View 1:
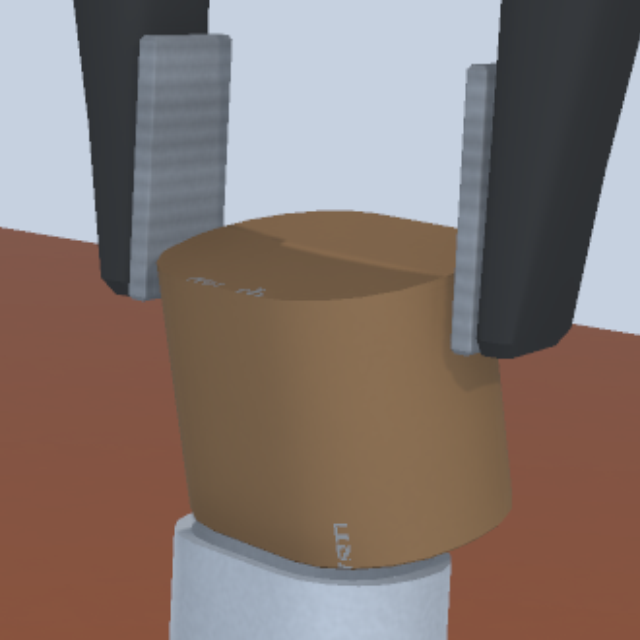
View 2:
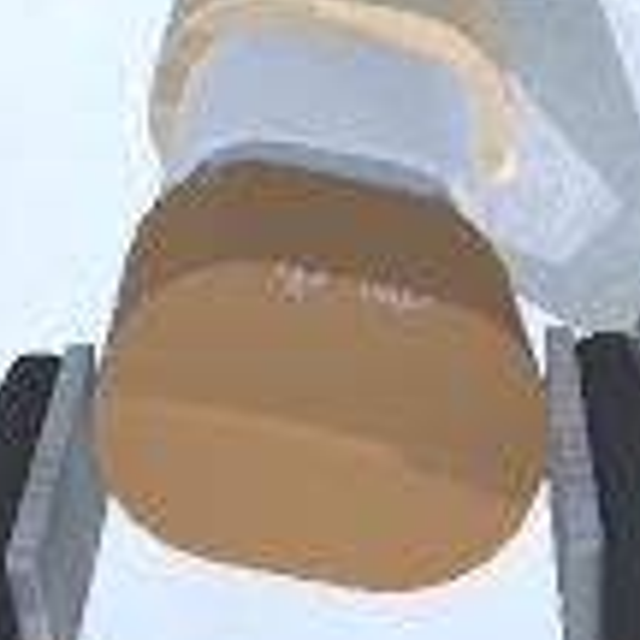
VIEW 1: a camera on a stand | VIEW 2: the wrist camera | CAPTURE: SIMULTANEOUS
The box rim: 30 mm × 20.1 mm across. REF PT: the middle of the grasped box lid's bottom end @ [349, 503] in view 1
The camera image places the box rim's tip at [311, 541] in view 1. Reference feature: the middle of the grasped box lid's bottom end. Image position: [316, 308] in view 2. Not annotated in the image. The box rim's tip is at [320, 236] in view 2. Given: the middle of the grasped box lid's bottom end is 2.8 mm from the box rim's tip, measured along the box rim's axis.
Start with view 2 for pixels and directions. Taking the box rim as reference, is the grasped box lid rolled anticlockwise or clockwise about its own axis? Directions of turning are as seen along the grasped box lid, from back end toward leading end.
clockwise

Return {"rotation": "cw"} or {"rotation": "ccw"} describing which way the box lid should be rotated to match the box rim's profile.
{"rotation": "ccw"}

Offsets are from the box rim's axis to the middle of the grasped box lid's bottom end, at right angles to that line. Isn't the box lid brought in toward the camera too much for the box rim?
No

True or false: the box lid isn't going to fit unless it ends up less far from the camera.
True

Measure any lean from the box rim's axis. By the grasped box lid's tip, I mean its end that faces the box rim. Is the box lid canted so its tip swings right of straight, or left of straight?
Left

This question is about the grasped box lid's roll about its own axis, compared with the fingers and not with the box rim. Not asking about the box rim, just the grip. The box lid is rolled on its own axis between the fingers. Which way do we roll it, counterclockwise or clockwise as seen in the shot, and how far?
Counterclockwise, 17°

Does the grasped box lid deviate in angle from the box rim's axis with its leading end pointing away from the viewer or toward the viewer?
away

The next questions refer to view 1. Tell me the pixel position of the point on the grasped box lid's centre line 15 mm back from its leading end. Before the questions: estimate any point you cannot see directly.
[332, 363]

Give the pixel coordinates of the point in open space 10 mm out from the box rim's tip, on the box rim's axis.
[316, 443]

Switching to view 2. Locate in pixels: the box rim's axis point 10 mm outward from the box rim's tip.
[315, 295]

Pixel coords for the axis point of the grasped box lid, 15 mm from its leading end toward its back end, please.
[320, 374]

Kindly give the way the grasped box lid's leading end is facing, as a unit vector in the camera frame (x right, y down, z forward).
[-0.05, -0.37, 0.93]

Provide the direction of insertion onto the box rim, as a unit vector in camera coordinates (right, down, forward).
[0.01, -0.55, 0.84]

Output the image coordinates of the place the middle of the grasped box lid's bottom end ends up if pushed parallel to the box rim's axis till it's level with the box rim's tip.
[318, 292]

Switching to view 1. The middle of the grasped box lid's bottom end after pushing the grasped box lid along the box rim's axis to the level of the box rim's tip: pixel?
[347, 530]

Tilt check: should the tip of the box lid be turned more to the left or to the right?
left

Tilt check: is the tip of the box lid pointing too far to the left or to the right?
right
